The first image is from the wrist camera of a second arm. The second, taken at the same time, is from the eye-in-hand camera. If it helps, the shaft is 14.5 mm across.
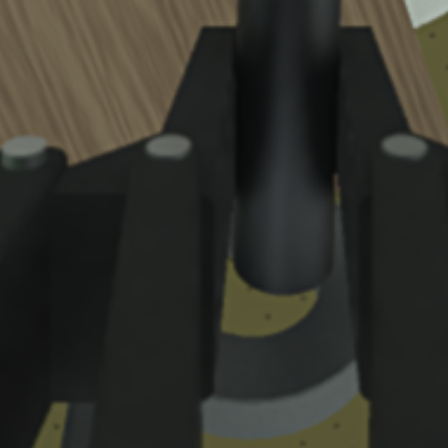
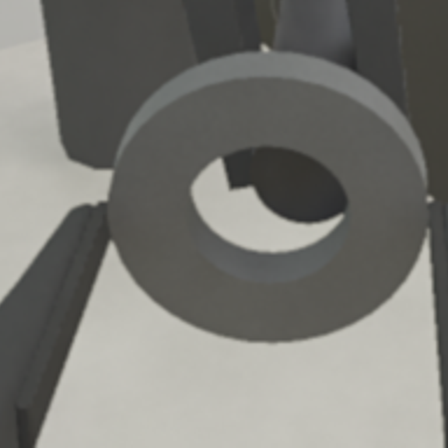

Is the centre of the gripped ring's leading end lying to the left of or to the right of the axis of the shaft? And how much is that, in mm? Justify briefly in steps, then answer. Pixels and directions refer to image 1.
Leading end at [251, 275], shaft at [283, 258]
Gap along the axis ≈ 2.5 mm
Pushed straight on, it lands at [252, 259]
Its miss has a component of 30.7 px left
Scale that way ≈ 6.99 px/mm
Offset = 30.7 / 6.99 = 4.4 mm
So: 4.4 mm left
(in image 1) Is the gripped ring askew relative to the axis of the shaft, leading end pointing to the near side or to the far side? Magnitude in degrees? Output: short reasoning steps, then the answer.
Leading end at [251, 275]
10 mm back along its center line: [250, 330]
If it were straight, that would be at [250, 338]
The difference has a component of 6.7 px to the far side
At about 5.35 px/mm, that's 6.7 / 5.35 = 1.3 mm
Its back end leans asin(1.3 / 10) = 7° that way, so its leading end points to the near side
So: 7° to the near side
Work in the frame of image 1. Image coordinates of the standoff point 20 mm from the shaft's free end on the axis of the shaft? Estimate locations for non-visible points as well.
[279, 383]
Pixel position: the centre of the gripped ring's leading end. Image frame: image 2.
[271, 186]
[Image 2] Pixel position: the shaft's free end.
[307, 173]
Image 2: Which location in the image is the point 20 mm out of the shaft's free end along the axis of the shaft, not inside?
[299, 258]
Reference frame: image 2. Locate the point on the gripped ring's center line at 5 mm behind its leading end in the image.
[268, 210]
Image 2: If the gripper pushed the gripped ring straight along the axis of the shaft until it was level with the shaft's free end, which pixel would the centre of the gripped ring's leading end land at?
[272, 176]
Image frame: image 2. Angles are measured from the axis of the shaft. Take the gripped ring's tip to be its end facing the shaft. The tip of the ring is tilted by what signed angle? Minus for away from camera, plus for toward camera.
+7°
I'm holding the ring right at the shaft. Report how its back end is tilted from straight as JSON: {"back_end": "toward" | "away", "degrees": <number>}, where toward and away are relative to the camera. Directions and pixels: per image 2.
{"back_end": "away", "degrees": 7}
